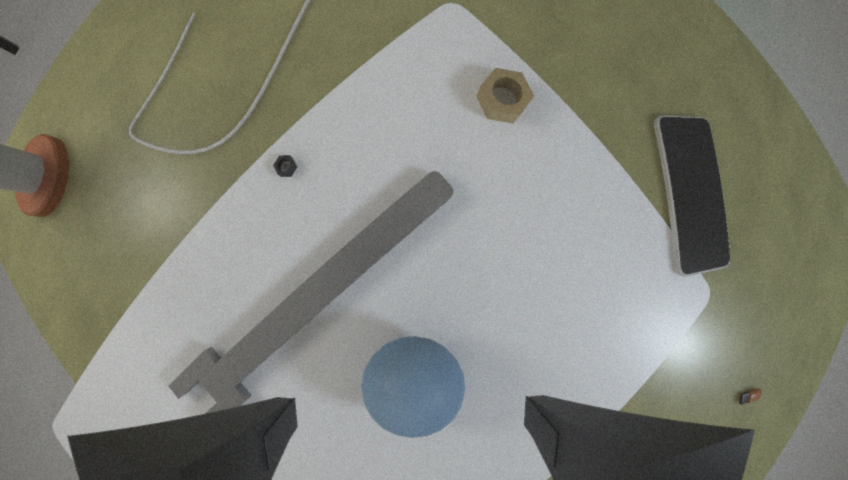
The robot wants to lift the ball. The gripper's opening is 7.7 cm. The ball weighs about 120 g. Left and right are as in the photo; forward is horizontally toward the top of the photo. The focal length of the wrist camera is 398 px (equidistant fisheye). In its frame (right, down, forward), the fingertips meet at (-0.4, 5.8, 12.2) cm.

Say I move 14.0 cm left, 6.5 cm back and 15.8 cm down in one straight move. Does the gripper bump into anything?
No.
